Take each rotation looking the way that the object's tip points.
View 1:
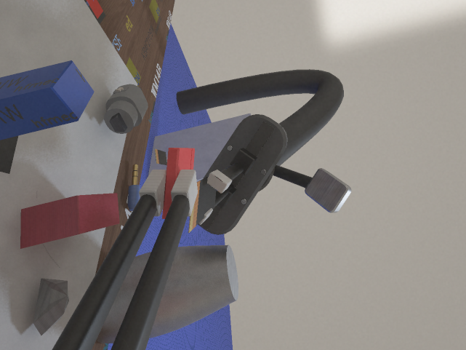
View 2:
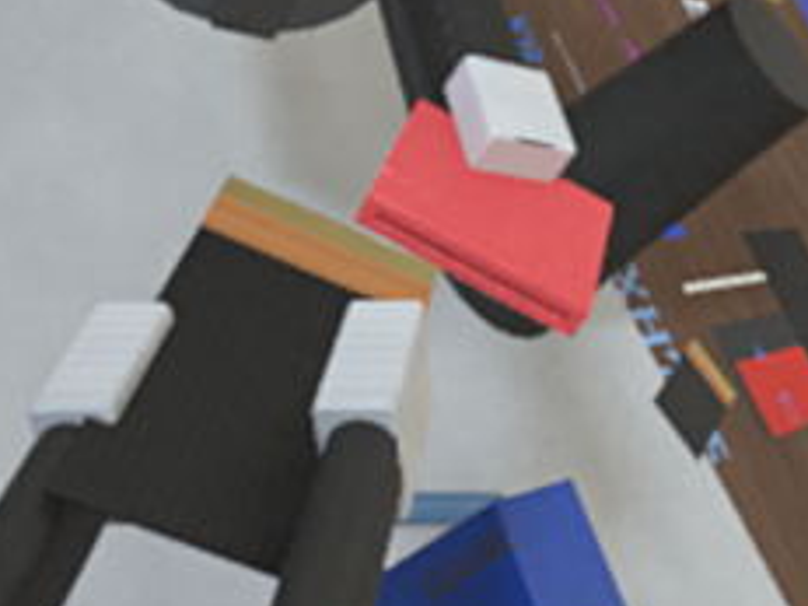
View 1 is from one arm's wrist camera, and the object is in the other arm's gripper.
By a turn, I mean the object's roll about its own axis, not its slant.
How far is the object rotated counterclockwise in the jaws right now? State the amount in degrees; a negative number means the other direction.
-29

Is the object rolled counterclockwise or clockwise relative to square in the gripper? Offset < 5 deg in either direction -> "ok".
Clockwise
